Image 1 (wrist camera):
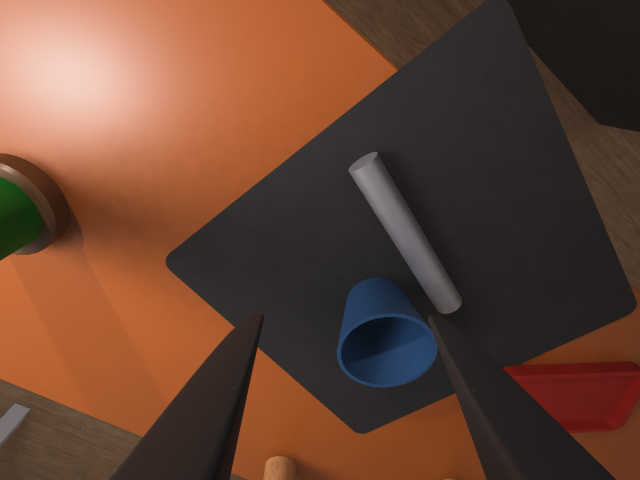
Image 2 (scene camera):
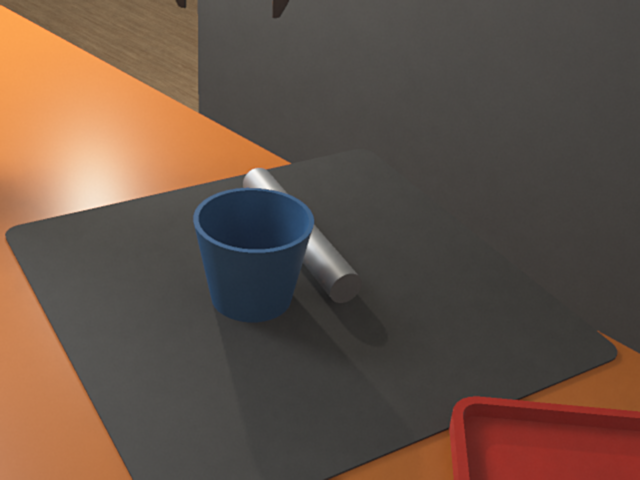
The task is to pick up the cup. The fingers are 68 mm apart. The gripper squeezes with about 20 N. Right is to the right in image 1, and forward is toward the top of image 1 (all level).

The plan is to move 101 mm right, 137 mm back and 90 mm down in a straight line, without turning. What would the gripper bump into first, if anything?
Nothing
